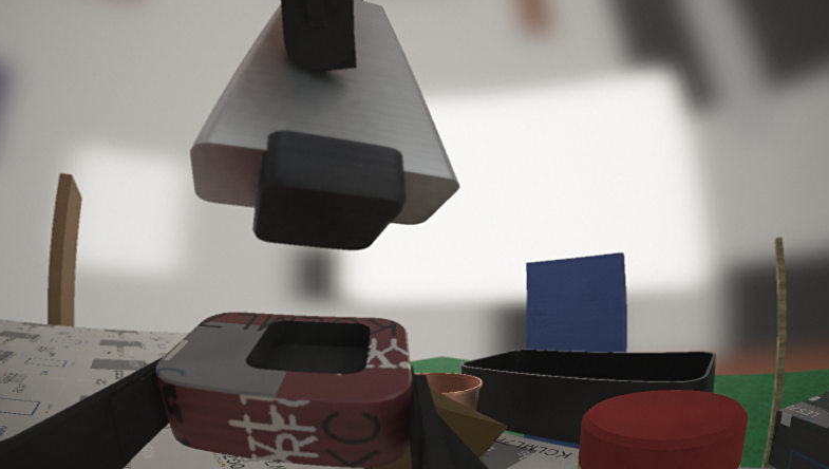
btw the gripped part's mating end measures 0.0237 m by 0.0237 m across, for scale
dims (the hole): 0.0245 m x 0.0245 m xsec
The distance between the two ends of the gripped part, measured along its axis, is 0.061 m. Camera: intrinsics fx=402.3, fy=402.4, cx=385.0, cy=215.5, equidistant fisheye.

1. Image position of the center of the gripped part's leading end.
[322, 223]
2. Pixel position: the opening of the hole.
[312, 344]
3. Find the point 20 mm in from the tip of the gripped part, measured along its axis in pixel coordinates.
[326, 131]
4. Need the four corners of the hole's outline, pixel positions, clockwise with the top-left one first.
[272, 319], [371, 323], [365, 374], [240, 367]
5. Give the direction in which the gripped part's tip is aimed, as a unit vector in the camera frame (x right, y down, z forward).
[0.04, 0.90, -0.44]
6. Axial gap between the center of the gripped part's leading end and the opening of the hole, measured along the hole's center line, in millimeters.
28.0 mm
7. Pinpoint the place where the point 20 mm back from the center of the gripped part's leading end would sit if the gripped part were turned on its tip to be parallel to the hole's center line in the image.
[322, 106]
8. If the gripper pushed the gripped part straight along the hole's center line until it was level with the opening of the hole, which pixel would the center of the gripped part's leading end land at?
[328, 368]
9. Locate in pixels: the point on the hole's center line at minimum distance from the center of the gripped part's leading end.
[306, 215]
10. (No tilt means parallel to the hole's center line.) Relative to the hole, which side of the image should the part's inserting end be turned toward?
Right
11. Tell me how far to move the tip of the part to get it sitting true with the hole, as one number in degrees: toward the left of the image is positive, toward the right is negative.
-3°
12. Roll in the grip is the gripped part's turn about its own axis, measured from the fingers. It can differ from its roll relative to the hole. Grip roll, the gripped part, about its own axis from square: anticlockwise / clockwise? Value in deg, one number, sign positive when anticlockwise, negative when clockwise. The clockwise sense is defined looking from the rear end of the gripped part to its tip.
22
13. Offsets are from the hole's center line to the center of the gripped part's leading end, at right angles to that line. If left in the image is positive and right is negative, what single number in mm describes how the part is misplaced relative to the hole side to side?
-3.0 mm
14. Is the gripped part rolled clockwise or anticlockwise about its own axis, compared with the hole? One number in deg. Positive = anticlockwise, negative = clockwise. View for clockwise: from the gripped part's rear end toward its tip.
21
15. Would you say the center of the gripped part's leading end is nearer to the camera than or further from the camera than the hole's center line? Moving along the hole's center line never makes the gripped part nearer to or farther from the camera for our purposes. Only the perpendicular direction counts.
Nearer
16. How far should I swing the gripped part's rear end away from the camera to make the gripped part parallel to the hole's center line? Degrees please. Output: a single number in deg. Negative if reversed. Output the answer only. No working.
-34
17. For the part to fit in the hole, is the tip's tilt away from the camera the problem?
No
